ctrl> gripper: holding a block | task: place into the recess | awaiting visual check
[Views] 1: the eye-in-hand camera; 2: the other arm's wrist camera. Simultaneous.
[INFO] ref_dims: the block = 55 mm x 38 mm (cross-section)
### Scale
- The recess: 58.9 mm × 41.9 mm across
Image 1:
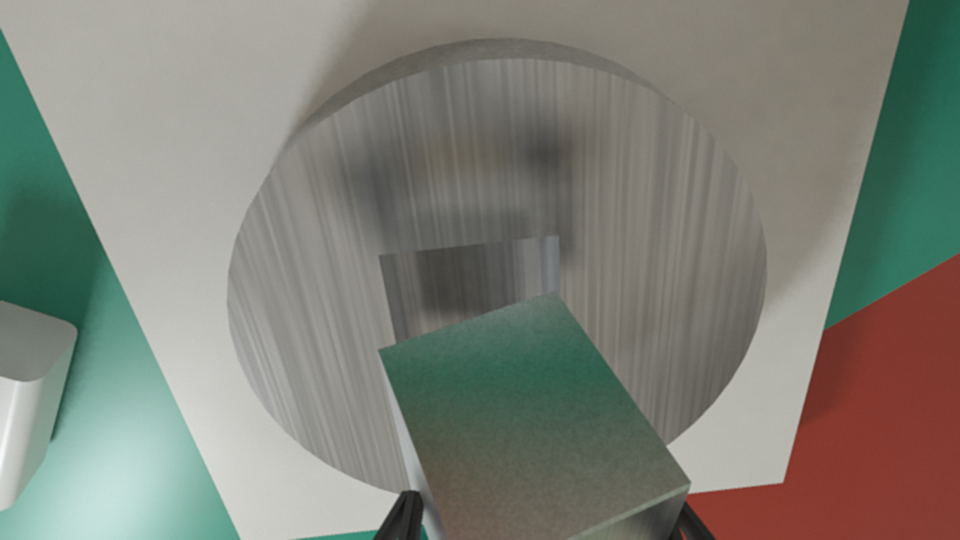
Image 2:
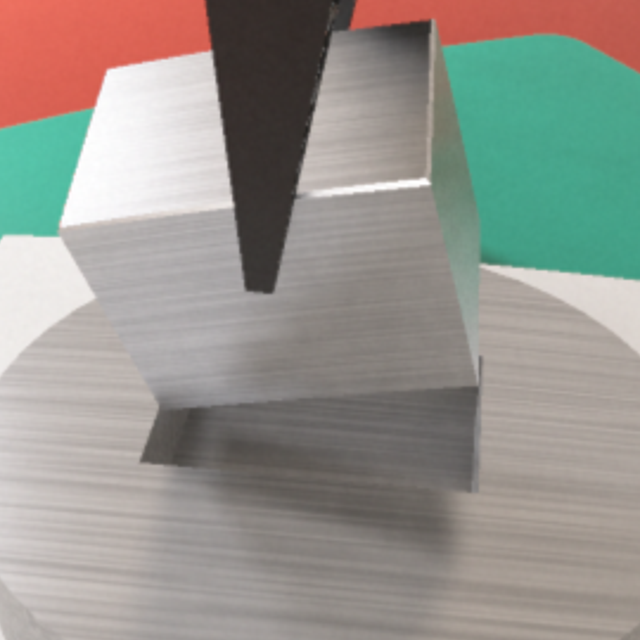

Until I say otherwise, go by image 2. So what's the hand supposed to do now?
Tilt the block's back end 14° to the right and 17° further from the camera, pivoting on its leading end. Shift the block 2.5 mm nearer to the camera. Then push it straight in.

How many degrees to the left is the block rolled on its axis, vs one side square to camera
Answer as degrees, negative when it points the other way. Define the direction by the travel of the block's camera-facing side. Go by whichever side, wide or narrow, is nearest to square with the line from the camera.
20

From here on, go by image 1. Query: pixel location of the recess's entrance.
[479, 345]

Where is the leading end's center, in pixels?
[474, 396]

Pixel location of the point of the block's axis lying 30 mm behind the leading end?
[531, 514]

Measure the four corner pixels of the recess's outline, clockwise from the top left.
[378, 255], [558, 235], [562, 418], [414, 435]

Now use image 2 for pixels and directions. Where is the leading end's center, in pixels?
[324, 313]

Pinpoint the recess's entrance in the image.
[321, 405]

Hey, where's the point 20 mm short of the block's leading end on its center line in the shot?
[295, 236]

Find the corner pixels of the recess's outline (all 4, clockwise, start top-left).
[187, 332], [482, 355], [478, 493], [138, 463]

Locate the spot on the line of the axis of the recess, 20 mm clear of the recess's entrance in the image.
[322, 313]

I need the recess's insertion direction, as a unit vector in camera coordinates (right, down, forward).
[0.00, 0.72, 0.70]

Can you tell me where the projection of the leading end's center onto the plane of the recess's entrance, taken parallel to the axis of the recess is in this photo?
[323, 397]

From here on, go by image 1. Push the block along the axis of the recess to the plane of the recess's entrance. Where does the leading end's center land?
[469, 346]
